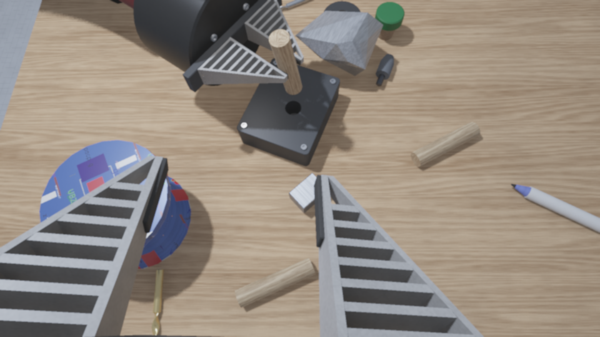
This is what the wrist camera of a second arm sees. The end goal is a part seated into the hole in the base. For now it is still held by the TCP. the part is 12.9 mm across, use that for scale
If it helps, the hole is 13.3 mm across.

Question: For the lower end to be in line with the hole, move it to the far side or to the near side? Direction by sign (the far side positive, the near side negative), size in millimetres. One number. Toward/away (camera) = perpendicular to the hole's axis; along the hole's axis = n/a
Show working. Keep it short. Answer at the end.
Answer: Lower end at [293, 87], hole at [293, 107]
Gap along the axis ≈ 24.3 mm
Pushed straight in, it lands at [295, 103]
Its miss has a component of 3.9 px to the far side
Scale that way ≈ 1.07 px/mm
Offset = 3.9 / 1.07 = 3.6 mm
Answer: -3.6
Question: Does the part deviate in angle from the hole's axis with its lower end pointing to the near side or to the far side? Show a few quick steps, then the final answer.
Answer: If it were straight, the part would be seen about 33° from end-on
It's seen about 32° from end-on
Its tail end leans 33 - 32 = 1° to the near side, so its lower end points to the far side
Answer: Far side
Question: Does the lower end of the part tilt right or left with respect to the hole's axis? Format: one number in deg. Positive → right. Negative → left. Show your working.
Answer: Lower end at [293, 87]
50 mm back along its center line: [281, 46]
If it were straight, that would be at [289, 43]
The difference has a component of 8.5 px left
At about 1.58 px/mm, that's 8.5 / 1.58 = 5.4 mm
Its tail end leans asin(5.4 / 50) = 6° that way, so its lower end points right
Answer: 6
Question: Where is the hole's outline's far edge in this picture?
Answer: [292, 100]
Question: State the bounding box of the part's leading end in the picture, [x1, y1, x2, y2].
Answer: [285, 79, 302, 94]
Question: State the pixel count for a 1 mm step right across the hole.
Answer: 1.2
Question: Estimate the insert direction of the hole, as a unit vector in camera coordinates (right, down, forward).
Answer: [0.03, 0.36, 0.93]
